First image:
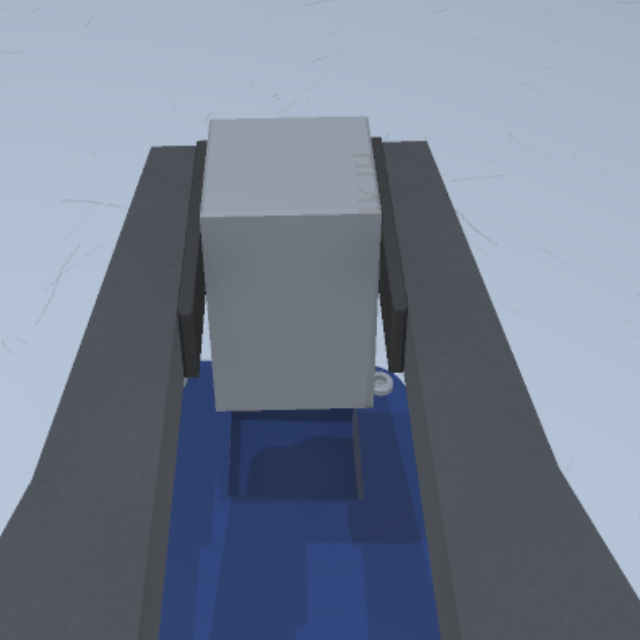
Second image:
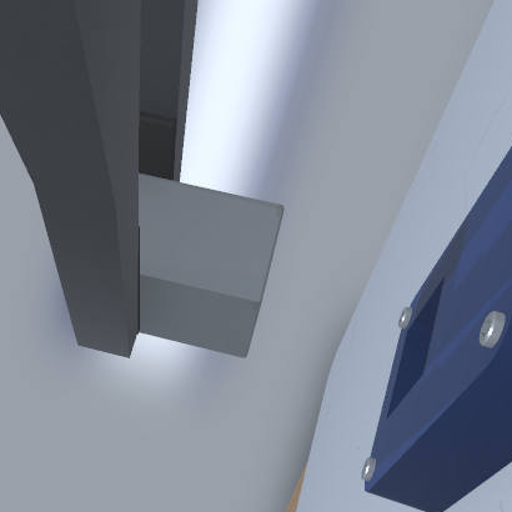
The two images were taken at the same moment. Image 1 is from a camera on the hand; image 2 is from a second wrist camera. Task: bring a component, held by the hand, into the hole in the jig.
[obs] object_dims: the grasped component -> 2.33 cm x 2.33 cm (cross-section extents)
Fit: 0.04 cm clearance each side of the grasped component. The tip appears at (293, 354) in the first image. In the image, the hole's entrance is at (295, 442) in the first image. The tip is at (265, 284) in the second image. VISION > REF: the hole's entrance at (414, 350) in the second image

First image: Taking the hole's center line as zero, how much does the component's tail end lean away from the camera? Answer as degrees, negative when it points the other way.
0
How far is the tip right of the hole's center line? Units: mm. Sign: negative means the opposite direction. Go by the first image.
-1.6
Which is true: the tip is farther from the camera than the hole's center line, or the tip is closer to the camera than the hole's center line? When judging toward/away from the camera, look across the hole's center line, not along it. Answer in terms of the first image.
closer
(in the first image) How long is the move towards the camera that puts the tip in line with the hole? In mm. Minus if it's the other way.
-11.2
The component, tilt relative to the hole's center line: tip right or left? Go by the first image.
right
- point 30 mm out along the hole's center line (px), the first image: (305, 326)
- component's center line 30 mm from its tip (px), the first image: (290, 203)
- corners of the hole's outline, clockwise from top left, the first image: (232, 391), (355, 394), (364, 499), (227, 496)
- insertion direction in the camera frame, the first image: [-0.06, 0.82, 0.57]
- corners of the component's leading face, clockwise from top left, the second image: (284, 208), (261, 302), (247, 355), (267, 270)
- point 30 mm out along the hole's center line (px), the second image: (280, 308)
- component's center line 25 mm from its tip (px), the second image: (148, 257)
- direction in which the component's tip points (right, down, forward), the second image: [0.97, 0.24, -0.10]
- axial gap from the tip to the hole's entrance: 34.6 mm
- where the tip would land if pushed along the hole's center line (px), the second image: (430, 335)
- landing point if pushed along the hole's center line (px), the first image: (282, 492)
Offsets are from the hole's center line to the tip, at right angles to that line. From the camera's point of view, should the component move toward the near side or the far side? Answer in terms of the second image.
Toward the far side.
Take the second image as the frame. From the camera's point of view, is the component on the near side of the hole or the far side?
The near side.
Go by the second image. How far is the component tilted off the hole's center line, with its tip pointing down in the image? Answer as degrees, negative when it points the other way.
-4
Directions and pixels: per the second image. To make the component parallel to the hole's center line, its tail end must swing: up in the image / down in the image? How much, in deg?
up, 4°
